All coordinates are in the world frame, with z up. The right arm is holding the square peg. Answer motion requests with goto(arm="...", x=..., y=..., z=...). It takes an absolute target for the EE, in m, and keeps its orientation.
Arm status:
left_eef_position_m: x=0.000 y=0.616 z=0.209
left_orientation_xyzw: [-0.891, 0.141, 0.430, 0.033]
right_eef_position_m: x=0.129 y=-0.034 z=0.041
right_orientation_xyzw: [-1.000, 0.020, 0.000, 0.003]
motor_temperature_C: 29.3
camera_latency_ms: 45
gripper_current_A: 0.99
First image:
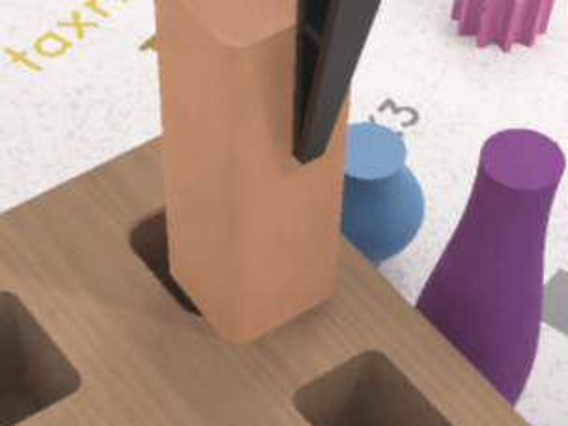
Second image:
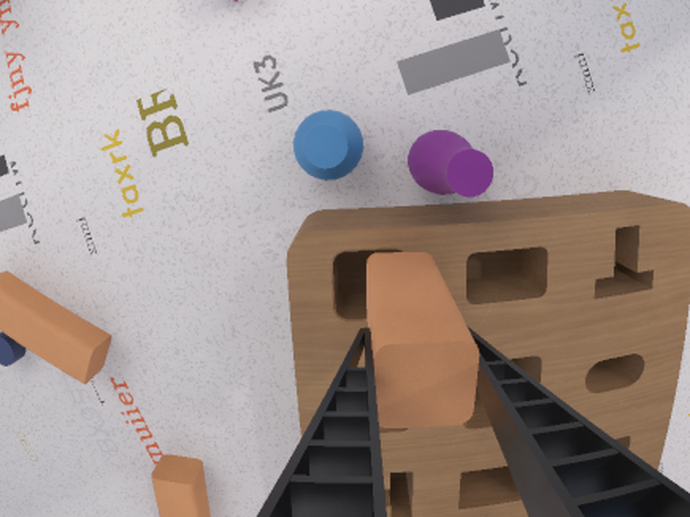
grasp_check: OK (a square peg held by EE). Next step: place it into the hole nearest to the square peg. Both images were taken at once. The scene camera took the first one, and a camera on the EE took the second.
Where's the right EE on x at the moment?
0.129 m
